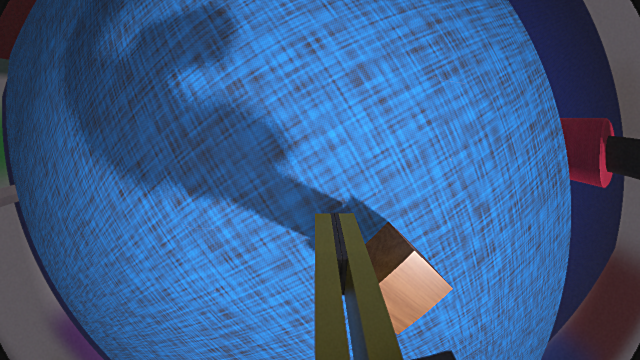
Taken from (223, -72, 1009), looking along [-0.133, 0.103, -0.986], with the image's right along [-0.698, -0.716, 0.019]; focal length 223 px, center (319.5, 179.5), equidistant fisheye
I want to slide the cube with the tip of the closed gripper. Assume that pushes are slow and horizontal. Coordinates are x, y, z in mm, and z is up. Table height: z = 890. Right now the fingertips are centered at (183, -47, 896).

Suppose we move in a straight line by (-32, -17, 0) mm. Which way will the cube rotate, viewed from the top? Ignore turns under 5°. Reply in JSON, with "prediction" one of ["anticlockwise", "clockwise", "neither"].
{"prediction": "clockwise"}

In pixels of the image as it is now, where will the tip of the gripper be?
(391, 244)

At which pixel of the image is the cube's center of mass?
(394, 277)
